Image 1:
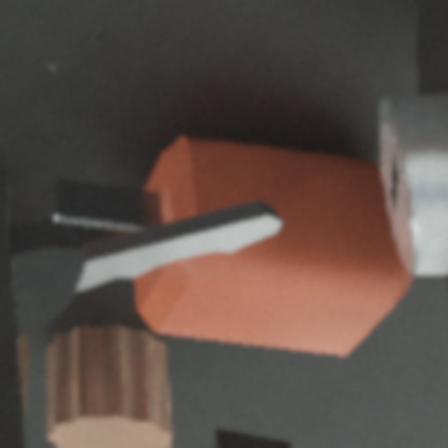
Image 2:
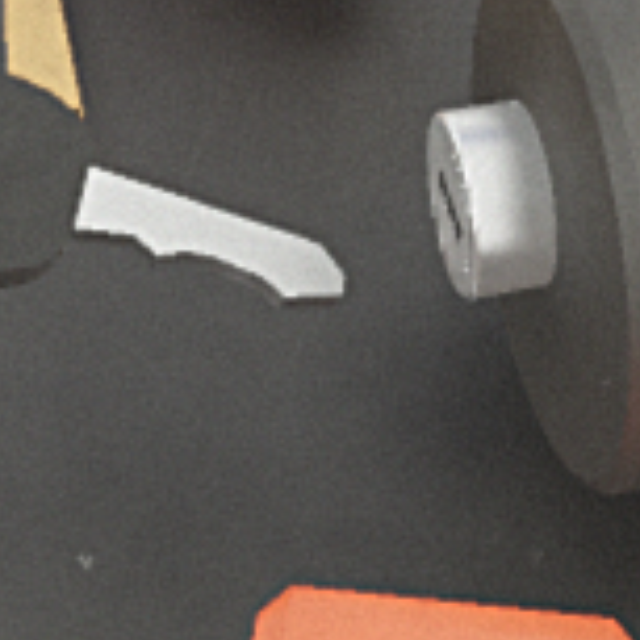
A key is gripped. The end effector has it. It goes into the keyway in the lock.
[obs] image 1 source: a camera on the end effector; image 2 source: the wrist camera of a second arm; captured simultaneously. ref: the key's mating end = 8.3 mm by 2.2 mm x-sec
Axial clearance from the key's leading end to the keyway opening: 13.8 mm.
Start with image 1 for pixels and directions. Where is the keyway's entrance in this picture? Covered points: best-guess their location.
(394, 183)

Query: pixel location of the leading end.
(274, 219)

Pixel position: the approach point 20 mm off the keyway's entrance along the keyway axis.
(220, 191)

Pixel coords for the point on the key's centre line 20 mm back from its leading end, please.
(129, 256)

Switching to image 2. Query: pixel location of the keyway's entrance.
(450, 206)

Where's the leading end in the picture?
(338, 291)

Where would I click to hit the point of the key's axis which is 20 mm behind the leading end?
(149, 228)

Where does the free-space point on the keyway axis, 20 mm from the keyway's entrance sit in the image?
(261, 237)

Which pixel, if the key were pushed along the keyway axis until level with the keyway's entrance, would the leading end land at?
(470, 269)

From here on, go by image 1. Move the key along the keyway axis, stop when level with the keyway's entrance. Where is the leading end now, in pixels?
(391, 214)

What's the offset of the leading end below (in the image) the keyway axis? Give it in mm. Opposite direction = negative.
3.4

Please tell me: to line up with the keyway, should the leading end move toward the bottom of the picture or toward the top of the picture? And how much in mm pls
3.4 mm up

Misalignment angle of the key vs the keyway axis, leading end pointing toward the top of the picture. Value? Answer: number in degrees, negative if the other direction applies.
9.9

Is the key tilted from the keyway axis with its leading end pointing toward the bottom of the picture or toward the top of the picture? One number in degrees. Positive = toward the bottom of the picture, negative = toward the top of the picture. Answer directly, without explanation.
-9.9

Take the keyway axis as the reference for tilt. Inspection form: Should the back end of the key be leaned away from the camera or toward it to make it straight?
The back end should be leaned 26.5° away from the camera.

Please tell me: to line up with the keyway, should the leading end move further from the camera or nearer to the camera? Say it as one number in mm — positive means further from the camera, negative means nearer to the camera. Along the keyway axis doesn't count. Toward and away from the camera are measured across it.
-7.4

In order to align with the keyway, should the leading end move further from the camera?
No
